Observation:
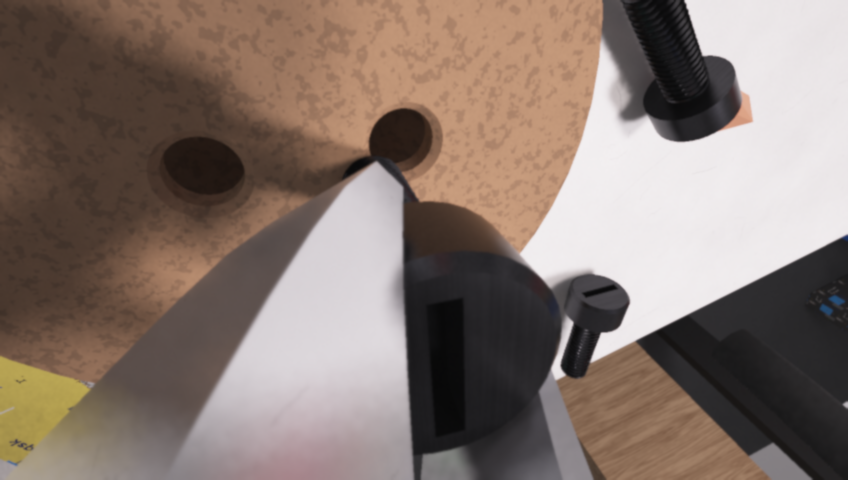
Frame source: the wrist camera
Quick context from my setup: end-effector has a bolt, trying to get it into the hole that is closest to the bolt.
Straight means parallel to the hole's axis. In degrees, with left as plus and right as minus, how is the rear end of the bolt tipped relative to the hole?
+6°
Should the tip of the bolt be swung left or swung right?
It should be swung left.
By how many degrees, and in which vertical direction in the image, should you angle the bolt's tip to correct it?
8° up
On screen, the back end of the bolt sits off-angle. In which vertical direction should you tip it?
Down
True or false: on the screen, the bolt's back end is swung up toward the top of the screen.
True
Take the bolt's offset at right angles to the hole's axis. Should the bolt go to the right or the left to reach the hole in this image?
The right
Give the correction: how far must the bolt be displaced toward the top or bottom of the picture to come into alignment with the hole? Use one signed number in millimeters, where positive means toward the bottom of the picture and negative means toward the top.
-8.9 mm
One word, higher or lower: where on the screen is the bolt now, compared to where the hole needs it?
lower
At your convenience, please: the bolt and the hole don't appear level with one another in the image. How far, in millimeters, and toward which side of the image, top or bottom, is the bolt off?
Toward the bottom, 8.9 mm
